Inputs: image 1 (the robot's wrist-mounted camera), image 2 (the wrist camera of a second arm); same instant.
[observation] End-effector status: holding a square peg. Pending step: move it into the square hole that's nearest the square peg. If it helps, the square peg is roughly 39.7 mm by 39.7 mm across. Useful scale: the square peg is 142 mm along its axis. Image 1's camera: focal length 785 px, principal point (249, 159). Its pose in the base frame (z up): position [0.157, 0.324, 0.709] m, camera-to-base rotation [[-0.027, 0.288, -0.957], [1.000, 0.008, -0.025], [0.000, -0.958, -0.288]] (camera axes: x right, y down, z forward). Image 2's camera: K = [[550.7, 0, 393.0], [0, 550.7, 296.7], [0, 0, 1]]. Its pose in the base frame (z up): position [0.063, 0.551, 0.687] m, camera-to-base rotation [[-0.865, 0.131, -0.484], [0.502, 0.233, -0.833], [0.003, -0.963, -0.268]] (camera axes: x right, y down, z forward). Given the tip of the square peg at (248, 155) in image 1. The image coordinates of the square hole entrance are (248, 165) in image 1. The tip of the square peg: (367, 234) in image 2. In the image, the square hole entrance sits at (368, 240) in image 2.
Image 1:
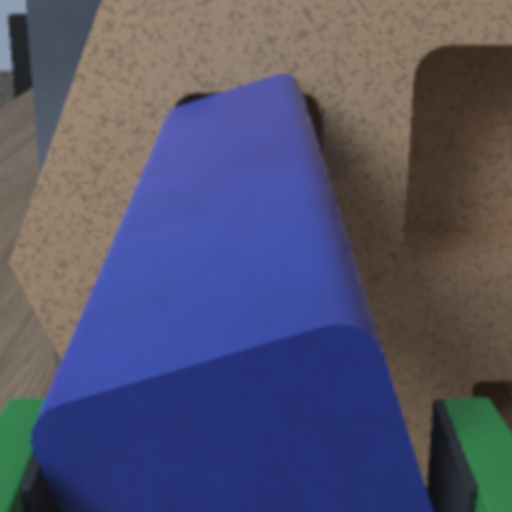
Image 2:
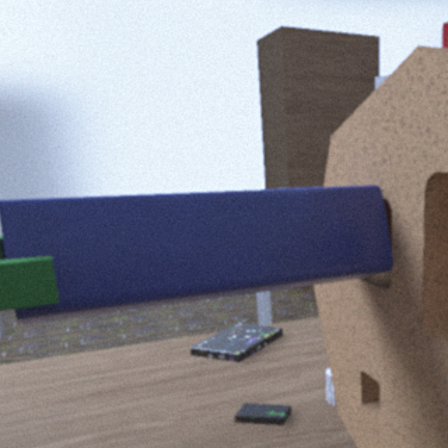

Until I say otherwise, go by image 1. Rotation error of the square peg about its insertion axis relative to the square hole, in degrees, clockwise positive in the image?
-18
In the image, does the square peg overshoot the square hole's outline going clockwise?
No.
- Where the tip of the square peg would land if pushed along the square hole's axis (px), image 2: (368, 234)
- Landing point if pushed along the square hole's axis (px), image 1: (248, 155)
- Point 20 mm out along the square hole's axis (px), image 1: (248, 188)
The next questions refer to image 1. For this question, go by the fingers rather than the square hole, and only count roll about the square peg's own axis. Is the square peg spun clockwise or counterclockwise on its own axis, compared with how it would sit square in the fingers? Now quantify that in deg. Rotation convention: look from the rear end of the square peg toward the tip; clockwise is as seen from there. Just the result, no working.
Counterclockwise, 18 degrees
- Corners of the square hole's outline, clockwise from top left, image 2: (348, 194), (391, 201), (390, 290), (350, 273)
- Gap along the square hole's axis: 0.8 mm
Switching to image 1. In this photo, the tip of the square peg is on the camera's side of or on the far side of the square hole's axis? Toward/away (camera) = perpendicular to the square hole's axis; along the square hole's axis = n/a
Camera's side
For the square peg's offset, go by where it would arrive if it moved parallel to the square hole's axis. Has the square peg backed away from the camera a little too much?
No
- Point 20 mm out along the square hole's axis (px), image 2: (331, 244)
